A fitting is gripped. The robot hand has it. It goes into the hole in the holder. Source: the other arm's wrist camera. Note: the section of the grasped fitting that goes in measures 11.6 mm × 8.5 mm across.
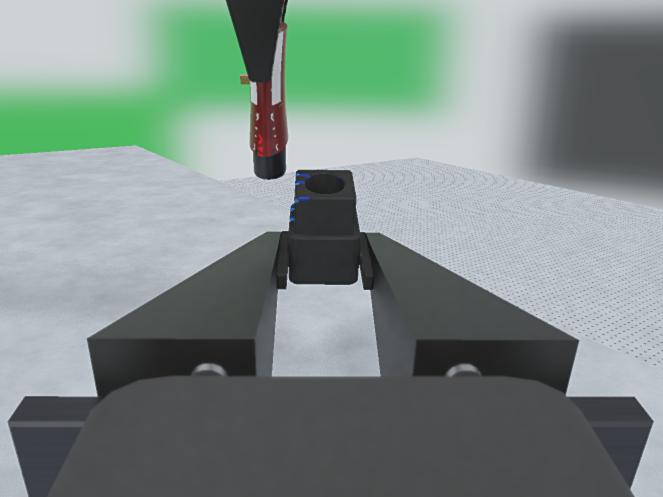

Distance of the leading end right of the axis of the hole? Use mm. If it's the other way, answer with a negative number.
-14
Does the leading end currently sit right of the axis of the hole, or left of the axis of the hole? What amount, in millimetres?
left, 14 mm
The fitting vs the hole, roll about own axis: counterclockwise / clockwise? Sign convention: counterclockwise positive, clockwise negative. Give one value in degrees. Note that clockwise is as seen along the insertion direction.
0
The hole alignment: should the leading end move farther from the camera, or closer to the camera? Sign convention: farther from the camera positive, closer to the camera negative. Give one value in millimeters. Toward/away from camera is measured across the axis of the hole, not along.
-7
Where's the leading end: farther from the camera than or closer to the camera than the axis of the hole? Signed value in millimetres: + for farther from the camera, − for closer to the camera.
7
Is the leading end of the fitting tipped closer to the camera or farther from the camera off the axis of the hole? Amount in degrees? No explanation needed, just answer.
0°
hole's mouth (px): [324, 182]
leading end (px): [270, 171]
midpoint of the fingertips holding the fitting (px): [266, 65]
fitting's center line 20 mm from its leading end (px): [268, 95]
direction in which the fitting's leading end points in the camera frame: [-0.02, 0.89, 0.46]
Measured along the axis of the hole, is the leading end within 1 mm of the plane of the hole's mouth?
yes
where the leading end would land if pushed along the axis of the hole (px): [270, 172]
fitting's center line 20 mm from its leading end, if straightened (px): [268, 95]
